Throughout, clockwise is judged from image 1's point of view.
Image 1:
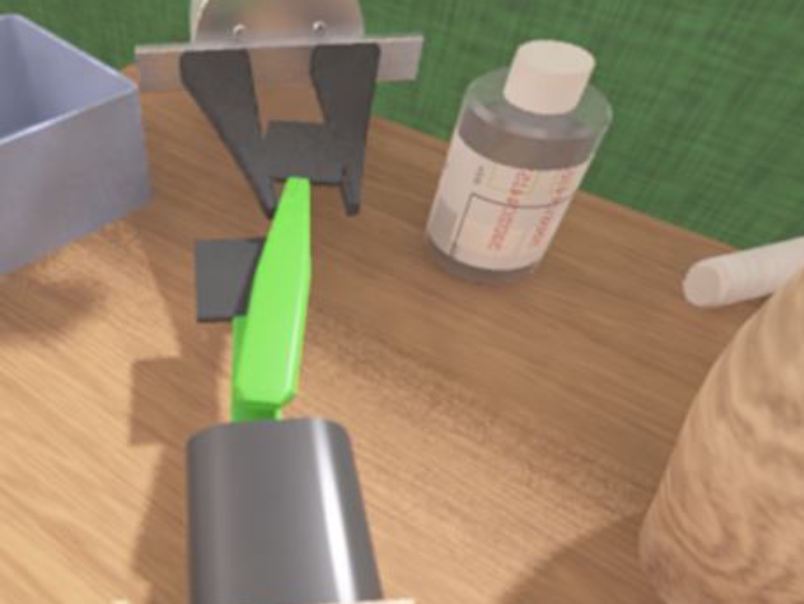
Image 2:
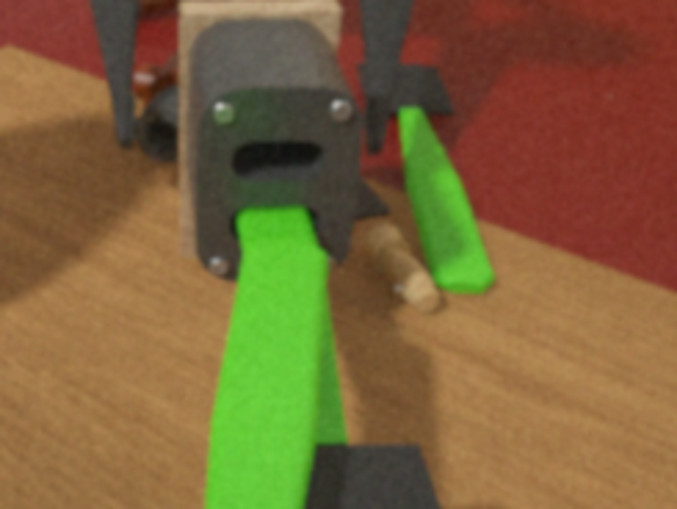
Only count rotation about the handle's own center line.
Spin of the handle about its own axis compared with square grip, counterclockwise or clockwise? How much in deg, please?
0°
